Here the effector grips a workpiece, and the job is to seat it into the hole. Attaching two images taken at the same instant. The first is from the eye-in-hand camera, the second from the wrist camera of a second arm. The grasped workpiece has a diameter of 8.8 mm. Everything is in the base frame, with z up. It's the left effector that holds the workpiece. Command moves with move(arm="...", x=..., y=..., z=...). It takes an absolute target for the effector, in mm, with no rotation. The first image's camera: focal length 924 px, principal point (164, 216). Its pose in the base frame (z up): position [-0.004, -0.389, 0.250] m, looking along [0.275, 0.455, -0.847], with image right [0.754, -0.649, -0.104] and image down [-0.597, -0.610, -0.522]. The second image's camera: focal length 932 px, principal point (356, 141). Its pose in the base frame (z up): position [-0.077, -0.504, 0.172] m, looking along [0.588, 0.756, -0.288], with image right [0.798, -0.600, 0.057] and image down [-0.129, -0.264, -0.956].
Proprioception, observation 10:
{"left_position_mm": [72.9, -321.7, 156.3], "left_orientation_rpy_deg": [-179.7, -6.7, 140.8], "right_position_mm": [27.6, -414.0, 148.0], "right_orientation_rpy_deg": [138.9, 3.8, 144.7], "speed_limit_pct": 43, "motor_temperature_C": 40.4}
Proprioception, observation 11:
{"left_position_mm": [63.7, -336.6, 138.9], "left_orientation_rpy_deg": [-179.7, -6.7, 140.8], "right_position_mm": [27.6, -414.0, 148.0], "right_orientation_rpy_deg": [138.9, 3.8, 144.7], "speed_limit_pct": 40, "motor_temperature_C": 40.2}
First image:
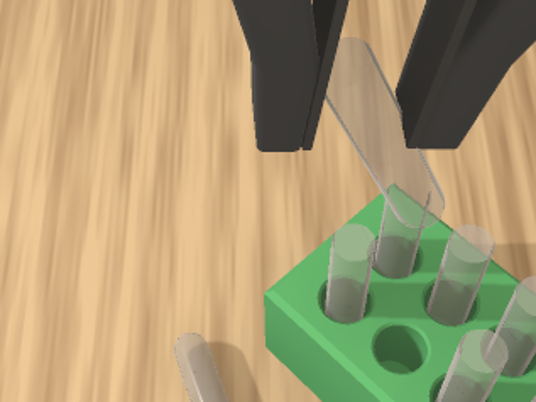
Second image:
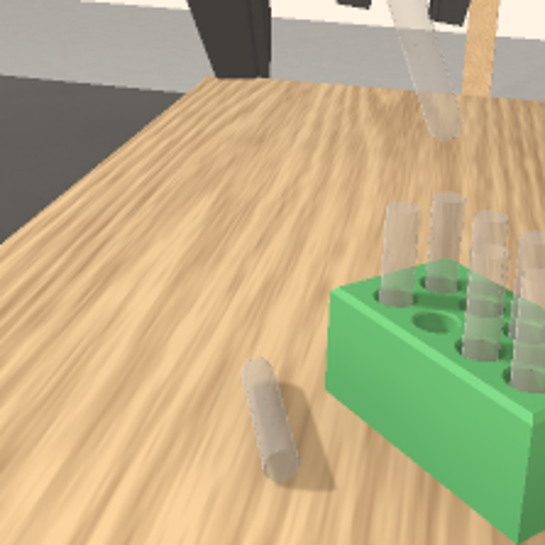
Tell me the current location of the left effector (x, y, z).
[63.7, -336.6, 138.9]
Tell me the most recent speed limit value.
40%
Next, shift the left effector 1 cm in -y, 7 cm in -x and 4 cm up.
move(arm="left", x=-6.3, y=-346.6, z=178.9)
